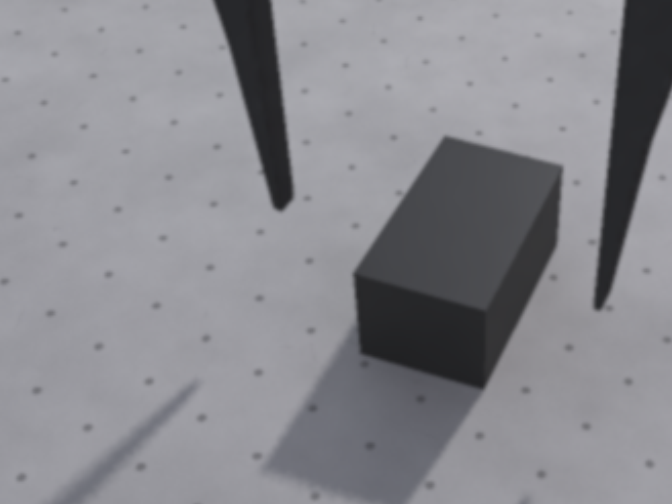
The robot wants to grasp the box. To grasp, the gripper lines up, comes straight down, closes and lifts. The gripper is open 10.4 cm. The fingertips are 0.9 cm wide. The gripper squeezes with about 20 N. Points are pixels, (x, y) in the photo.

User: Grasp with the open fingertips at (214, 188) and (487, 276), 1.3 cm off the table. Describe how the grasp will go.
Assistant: A finger hits the box on the way in.
